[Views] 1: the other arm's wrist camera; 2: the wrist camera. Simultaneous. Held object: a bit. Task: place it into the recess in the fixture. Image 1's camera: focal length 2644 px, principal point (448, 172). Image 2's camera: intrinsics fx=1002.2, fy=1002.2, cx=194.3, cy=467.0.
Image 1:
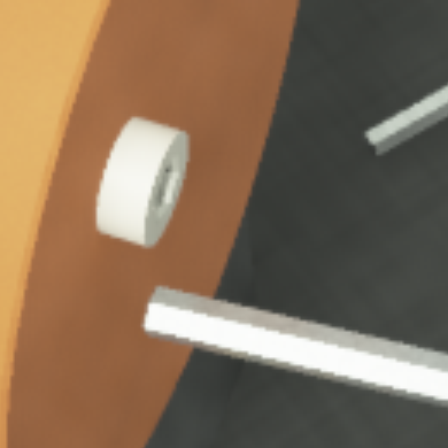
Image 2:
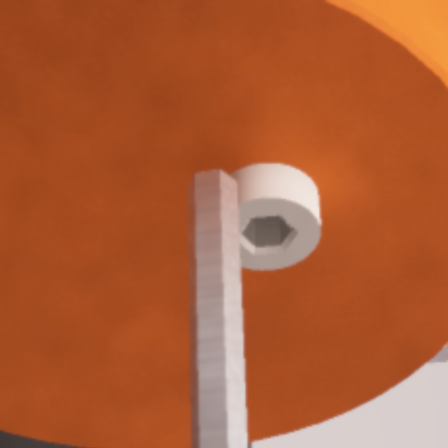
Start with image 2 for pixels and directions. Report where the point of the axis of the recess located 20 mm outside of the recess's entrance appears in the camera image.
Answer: (272, 360)
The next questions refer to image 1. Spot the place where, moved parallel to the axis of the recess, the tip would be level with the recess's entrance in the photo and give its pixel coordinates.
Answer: (130, 304)
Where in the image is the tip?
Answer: (149, 310)
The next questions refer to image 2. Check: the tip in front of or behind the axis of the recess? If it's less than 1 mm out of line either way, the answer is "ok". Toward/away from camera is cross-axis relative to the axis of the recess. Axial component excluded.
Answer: In front
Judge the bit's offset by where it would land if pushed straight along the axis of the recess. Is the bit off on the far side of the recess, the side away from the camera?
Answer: No
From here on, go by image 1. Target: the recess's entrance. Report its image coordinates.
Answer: (166, 189)
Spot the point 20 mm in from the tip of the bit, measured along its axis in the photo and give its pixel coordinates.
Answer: (314, 349)
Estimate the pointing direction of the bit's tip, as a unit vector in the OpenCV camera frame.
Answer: [-0.97, -0.22, 0.10]
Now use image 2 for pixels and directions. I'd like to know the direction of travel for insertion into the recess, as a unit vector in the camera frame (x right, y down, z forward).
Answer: [0.00, -0.88, 0.48]
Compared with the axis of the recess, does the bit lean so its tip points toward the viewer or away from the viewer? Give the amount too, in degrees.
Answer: 4 deg toward
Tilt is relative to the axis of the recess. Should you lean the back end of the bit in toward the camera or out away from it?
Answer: toward
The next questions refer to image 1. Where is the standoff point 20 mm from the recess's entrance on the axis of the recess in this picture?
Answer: (327, 238)
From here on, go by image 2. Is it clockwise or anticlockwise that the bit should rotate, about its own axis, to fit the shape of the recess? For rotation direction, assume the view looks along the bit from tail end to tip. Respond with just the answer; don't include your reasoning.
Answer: Clockwise
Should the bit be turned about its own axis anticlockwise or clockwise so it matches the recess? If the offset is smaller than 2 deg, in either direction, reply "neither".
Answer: Clockwise
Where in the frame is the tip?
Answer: (212, 183)
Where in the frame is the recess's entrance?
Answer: (266, 235)
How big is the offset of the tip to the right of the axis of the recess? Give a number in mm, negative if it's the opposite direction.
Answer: -6.7
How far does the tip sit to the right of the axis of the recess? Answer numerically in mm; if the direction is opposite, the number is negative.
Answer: -6.7
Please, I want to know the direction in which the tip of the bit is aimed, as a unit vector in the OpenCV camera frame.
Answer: [-0.01, -0.91, 0.41]
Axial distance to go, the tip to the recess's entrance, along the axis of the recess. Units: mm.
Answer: 2.4 mm
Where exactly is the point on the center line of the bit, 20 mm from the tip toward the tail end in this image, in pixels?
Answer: (215, 324)
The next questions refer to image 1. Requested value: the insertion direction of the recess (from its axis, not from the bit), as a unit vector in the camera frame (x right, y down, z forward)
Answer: [-0.95, -0.29, 0.13]
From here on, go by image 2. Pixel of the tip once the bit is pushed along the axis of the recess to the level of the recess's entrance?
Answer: (211, 168)
